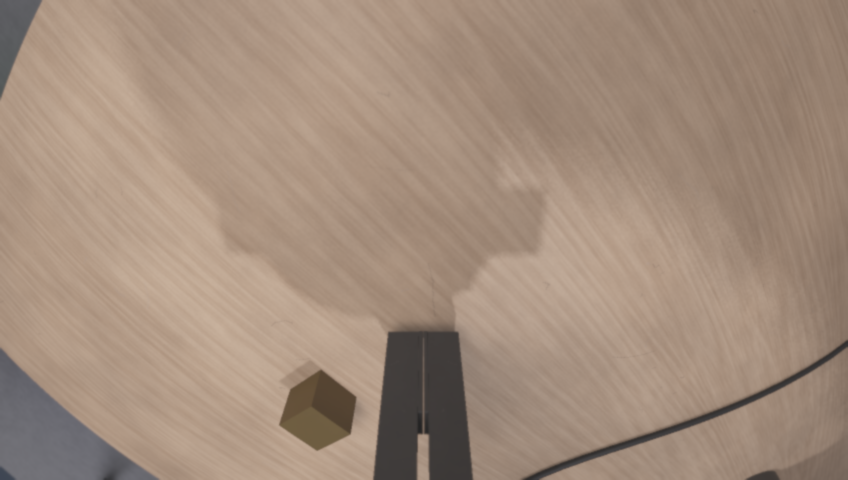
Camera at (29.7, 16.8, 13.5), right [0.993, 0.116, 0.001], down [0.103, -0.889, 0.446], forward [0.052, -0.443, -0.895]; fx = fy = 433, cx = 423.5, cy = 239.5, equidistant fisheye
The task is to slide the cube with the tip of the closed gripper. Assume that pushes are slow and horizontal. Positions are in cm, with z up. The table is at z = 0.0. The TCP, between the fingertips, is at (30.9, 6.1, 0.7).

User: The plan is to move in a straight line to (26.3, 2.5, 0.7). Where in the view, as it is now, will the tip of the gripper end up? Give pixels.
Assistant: (307, 391)

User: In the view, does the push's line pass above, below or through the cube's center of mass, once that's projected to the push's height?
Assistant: Above it

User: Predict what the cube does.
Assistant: It slides, and turns counterclockwise by about 50° (seen from above).
